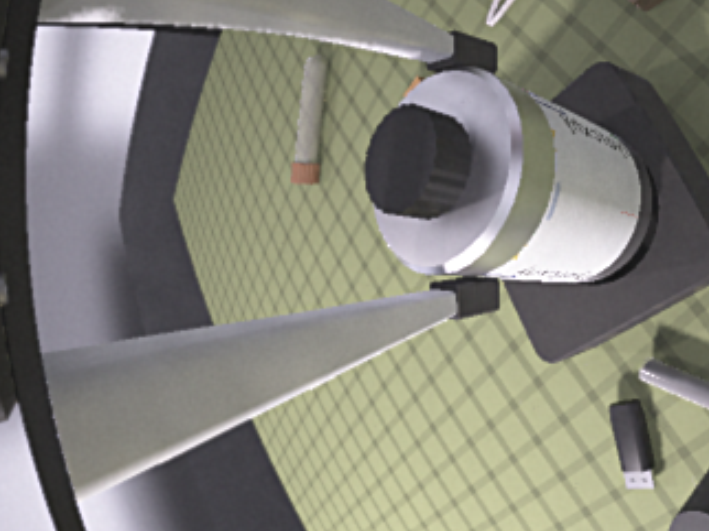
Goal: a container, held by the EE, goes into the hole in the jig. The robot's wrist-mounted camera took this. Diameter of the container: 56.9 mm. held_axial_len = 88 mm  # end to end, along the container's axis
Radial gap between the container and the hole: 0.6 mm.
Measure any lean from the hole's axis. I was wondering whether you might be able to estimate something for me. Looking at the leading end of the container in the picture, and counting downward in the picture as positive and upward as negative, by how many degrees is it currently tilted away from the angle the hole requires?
+8°
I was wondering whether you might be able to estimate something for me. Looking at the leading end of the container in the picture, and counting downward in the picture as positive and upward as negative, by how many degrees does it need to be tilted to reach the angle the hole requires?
-8°
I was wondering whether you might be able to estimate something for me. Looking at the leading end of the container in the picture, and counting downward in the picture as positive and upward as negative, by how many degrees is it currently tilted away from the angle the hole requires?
+8°
